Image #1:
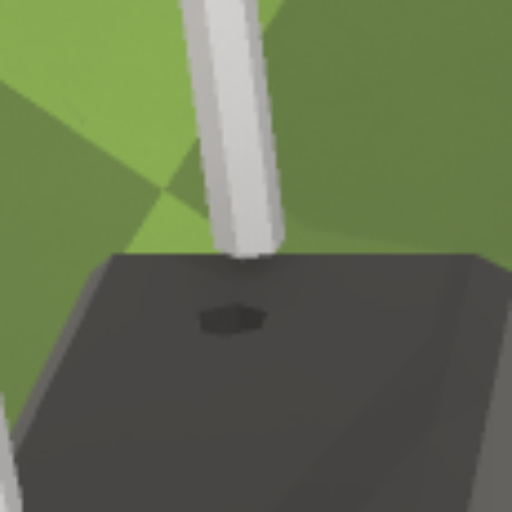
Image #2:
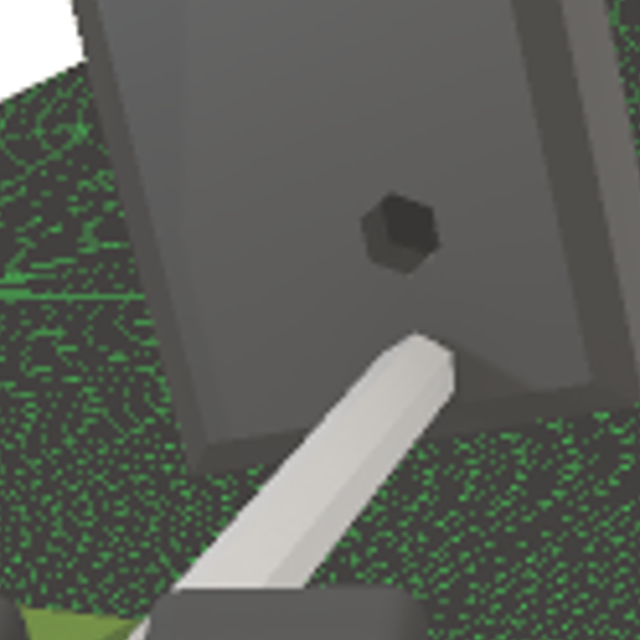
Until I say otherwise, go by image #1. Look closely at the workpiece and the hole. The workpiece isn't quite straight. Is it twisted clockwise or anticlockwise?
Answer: clockwise
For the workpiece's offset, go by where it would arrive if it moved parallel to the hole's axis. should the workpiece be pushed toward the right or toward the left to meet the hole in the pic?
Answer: toward the left
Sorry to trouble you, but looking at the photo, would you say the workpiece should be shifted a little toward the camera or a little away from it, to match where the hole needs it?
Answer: toward
